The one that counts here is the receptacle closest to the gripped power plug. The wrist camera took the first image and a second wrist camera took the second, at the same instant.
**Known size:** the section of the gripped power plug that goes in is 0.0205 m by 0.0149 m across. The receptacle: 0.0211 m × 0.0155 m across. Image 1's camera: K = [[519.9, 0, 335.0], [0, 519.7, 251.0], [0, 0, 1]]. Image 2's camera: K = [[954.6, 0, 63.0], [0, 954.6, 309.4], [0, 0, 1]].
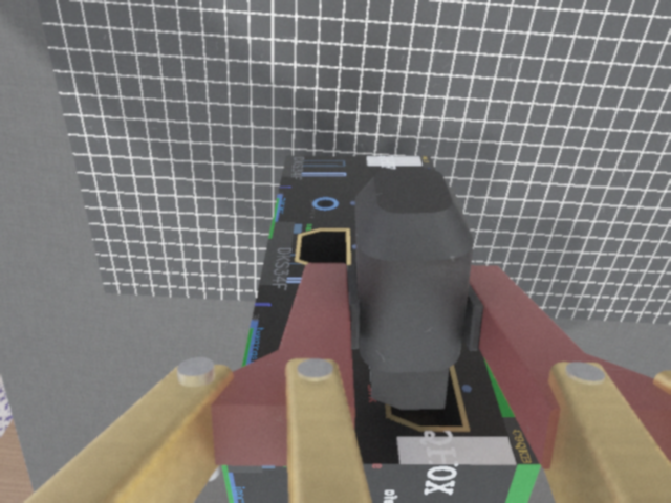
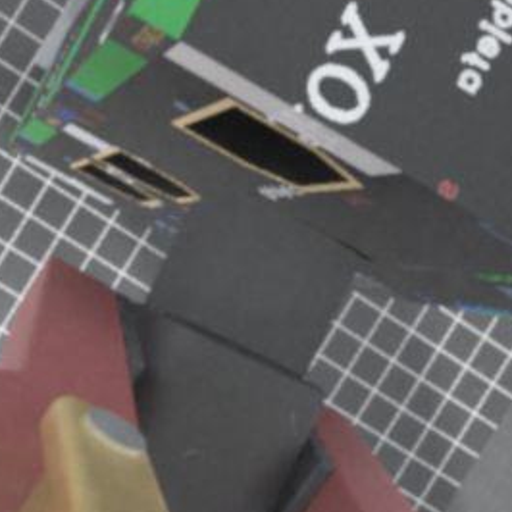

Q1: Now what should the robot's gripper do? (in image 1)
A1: Swing the gripped power plug's tail end 2 degrees right, pivoting on its tip. Shift the gripped power plug 0.45 cm right and 0.22 cm to the far side. Then push it straight in.
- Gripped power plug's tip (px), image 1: (403, 373)
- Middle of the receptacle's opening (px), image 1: (421, 389)
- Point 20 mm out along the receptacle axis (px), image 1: (430, 325)
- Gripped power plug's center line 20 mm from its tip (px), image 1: (406, 304)
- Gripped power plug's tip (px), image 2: (277, 225)
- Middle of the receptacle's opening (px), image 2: (265, 150)
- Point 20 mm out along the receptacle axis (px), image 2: (180, 311)
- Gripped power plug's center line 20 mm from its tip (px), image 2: (198, 389)
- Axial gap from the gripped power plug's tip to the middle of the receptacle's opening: 0.67 cm
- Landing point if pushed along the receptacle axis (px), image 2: (306, 171)
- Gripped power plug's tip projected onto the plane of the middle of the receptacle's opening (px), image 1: (401, 393)
